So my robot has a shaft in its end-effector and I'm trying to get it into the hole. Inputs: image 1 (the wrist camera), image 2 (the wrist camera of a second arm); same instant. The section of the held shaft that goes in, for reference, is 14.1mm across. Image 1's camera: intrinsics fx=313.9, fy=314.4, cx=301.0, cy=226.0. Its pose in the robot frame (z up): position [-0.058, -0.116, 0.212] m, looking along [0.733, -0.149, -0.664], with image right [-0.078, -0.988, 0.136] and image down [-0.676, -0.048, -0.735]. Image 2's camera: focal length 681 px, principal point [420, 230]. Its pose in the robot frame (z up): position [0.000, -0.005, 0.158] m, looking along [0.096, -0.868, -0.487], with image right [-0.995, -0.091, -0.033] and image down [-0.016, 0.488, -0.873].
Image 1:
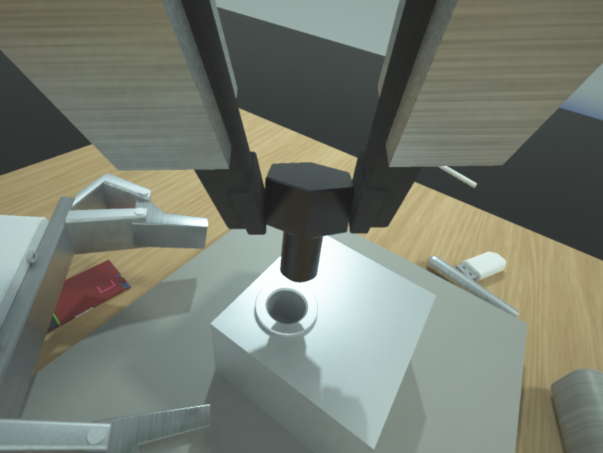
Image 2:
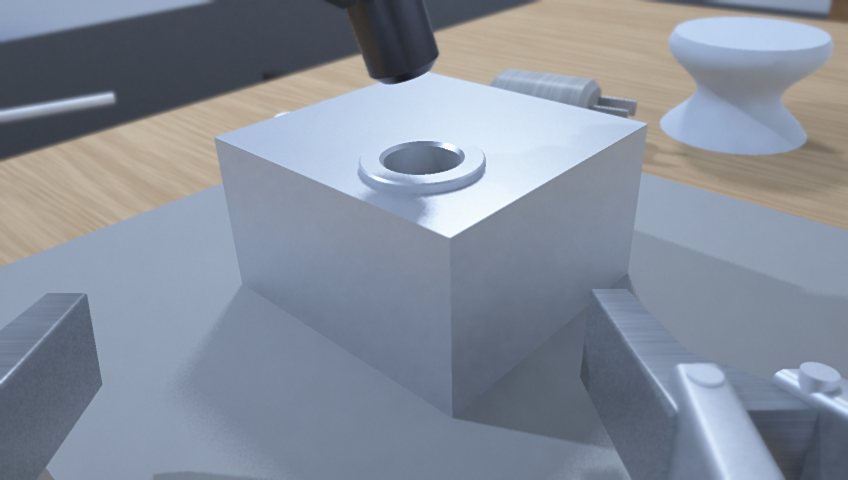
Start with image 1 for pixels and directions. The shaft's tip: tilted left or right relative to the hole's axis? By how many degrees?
Right, 3 degrees
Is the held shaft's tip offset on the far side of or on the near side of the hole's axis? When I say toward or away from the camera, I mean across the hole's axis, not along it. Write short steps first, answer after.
Image 1: tip at [298, 274], hole at [287, 305]
Image 2: tip at [407, 74], hole at [421, 156]
Let g be the gap along the axis, d the offset away from image 1's camera, and s the offset to the right in image 1
s ≈ 2.0 mm
In image 1 it looks 11.5 mm out along the axis: 0.56 g + 0.83 d - 0.01 s = 11.5
In image 2 it looks 15.9 mm out along the axis: 0.92 g + 0.12 d + 0.37 s = 15.9
Solving: g = 16.1 mm, d = 3.0 mm
=> Far side
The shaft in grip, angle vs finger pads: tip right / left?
Left
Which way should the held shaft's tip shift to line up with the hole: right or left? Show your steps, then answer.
Tip at [298, 274], hole at [287, 305]
Gap along the axis ≈ 16.0 mm
Pushed straight in, it lands at [293, 299]
Its miss has a component of 5.0 px right
Scale that way ≈ 2.49 px/mm
Offset = 5.0 / 2.49 = 2.0 mm
=> Left
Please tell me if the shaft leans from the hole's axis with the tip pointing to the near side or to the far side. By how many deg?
Near side, 15 degrees
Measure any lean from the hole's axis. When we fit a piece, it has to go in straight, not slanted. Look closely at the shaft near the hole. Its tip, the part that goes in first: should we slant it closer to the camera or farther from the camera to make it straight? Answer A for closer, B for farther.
B
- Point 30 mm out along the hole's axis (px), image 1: [296, 253]
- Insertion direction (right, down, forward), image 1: [-0.14, 0.74, 0.66]
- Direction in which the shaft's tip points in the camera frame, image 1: [-0.11, 0.89, 0.45]
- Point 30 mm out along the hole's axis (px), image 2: [416, 1]
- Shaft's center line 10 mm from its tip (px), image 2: [390, 23]
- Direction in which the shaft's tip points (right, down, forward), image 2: [0.30, 0.84, 0.45]
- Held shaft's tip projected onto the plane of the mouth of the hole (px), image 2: [410, 151]
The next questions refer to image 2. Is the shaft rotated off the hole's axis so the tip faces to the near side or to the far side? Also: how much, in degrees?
Near side, 2 degrees
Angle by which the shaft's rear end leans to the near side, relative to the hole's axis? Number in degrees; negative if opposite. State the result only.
-2
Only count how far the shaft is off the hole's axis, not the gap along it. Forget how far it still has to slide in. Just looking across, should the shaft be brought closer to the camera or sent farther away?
closer
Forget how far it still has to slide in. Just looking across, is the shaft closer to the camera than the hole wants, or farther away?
farther away
